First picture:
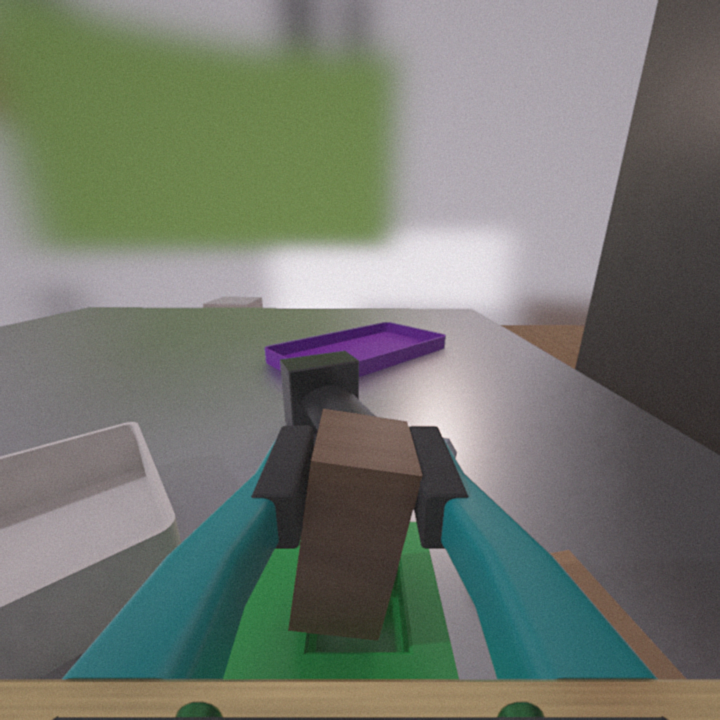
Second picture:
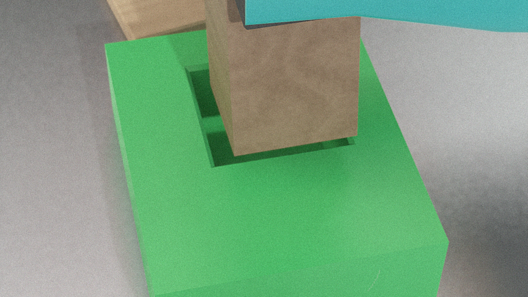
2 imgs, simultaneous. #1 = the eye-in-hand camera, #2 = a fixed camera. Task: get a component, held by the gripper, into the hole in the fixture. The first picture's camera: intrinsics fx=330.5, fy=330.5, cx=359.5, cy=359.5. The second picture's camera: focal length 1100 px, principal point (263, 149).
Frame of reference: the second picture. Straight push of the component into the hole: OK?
No. Tilt the component's tail end 3° to the right and 9° nearer to the camera, pivoting on its leading end. Move the component 3.2 mm to the left and 6.7 mm further from the camera. Then guide it straight in.

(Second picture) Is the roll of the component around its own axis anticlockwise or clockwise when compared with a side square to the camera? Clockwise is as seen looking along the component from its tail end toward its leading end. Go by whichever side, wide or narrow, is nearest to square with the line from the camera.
anticlockwise
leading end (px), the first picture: (336, 591)
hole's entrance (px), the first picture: (358, 598)
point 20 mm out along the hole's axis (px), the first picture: (358, 553)
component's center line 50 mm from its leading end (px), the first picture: (361, 462)
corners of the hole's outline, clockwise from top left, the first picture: (319, 558), (398, 558), (410, 650), (307, 650)
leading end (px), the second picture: (281, 109)
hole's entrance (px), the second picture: (267, 104)
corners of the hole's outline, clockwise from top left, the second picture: (189, 68), (314, 50), (349, 141), (214, 163)
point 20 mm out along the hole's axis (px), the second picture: (268, 37)
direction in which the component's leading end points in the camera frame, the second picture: [0.03, 0.78, 0.63]
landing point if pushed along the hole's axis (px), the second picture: (280, 126)
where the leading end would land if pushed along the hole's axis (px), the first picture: (336, 602)
